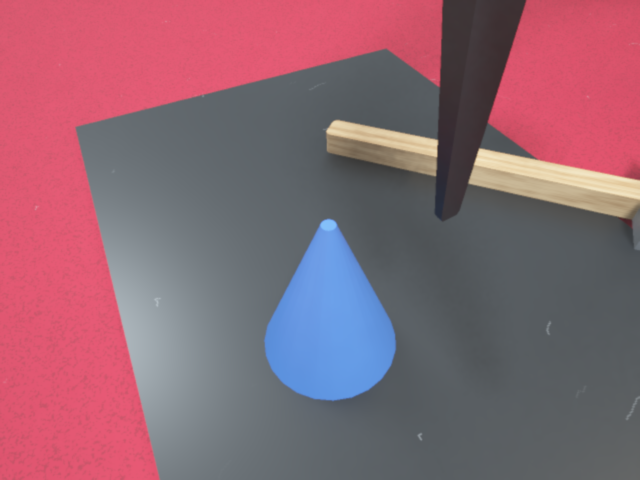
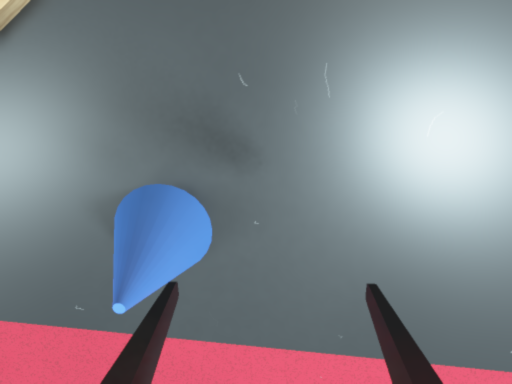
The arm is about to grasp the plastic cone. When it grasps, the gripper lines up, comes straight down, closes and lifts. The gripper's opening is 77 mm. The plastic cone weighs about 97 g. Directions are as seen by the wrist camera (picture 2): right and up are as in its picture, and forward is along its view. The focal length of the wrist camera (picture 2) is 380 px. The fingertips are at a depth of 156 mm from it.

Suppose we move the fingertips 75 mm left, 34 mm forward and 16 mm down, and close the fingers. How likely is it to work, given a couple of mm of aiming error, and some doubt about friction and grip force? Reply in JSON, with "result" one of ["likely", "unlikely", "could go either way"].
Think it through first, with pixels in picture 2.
Open fingertips: (42, 301) and (194, 303)
Their height above the table: 78 mm
Way in: clear.
The fingers overlap it by 4 mm from their tips.
Width at the pads: 9 mm
Once gripped, the pads press on it about 20° from head-on.
Weight: about 97 g
Center of mass: (153, 246), 1 mm horizontally from the middle of where it's gripped
The pads can hold that.
Answer: {"result": "likely"}

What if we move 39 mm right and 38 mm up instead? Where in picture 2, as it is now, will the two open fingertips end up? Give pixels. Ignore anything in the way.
(271, 195) and (460, 195)
